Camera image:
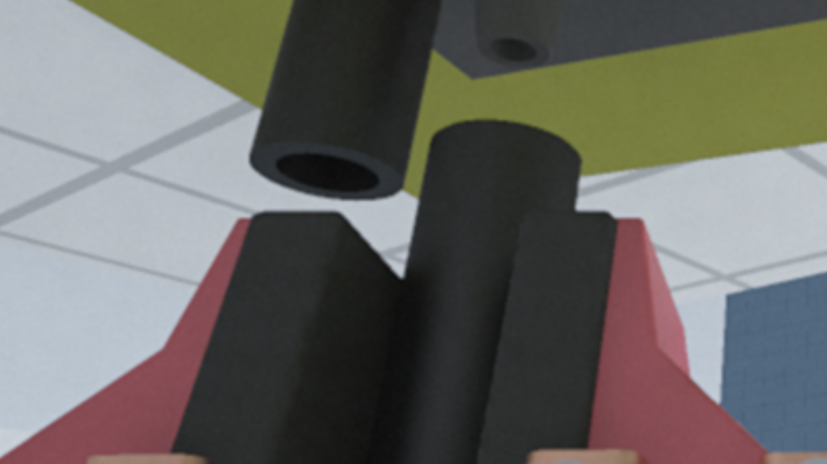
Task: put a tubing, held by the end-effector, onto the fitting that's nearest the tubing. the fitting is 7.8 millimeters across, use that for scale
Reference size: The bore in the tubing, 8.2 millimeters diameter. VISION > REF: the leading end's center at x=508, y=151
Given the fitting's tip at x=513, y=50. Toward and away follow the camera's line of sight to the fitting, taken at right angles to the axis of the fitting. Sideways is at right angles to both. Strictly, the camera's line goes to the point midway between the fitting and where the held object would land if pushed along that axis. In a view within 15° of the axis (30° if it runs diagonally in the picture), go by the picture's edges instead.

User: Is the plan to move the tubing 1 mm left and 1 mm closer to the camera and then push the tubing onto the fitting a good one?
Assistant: Yes. It's already straight, so go ahead.
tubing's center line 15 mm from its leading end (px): x=480, y=319
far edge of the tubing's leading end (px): x=503, y=179
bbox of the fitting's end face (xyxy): [476, 31, 549, 67]
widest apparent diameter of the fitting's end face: 74 px
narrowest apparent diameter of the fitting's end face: 35 px
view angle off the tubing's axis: 64.9°
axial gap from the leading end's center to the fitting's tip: 9 mm
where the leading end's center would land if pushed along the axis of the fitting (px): x=523, y=57
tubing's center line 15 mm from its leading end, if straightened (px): x=480, y=319
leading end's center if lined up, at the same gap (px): x=497, y=145
